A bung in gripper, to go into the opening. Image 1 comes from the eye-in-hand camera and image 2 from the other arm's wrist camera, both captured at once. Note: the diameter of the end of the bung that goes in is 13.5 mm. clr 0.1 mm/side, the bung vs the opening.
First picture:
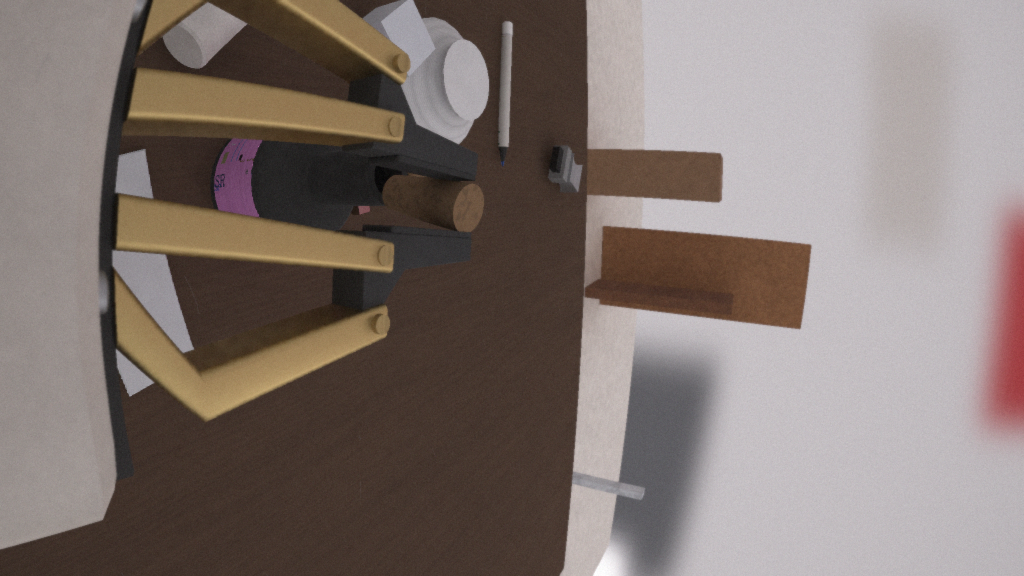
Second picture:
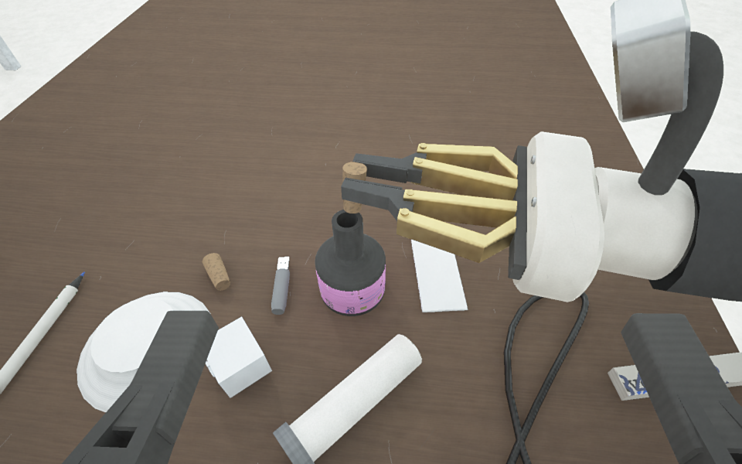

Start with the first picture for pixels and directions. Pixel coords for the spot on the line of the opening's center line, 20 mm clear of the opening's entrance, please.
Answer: (437, 173)
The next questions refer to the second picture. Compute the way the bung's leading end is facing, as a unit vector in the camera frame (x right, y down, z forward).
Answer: [-0.08, 0.76, 0.65]
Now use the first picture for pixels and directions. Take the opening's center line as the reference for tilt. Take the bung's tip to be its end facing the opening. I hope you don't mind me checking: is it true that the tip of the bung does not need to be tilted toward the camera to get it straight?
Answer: No
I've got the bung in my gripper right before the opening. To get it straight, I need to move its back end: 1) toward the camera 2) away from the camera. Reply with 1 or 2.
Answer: 2
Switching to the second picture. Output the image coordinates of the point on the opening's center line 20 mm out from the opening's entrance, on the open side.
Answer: (345, 197)
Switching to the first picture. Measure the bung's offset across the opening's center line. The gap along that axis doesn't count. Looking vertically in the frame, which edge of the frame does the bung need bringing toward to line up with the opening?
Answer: The top edge
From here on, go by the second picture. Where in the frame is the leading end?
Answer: (352, 208)
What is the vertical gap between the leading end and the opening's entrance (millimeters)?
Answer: 5 mm
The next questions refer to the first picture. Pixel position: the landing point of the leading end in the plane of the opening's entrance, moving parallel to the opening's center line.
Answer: (382, 192)
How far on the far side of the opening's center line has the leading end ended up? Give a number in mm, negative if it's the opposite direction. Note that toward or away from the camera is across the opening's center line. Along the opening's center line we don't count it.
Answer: -3
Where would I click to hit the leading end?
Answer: (395, 192)
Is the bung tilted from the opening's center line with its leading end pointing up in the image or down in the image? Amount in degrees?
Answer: up, 9.1 degrees
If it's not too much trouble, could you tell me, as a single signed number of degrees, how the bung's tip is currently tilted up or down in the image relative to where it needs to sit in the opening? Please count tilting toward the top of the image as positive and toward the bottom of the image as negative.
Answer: +9.1°
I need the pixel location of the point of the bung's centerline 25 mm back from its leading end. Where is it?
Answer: (456, 205)
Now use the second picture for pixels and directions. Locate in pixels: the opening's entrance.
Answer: (347, 219)
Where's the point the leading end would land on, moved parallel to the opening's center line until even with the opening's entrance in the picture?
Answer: (352, 213)
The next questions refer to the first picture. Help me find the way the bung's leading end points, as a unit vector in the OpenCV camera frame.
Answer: [-0.84, -0.27, 0.46]
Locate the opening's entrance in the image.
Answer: (388, 175)
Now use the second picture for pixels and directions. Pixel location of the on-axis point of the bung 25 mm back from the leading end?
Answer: (354, 174)
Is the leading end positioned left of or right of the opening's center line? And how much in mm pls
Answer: right, 4 mm
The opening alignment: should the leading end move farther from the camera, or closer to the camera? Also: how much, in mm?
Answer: closer, 5 mm
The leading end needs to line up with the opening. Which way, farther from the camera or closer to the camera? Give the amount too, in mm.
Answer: closer, 5 mm
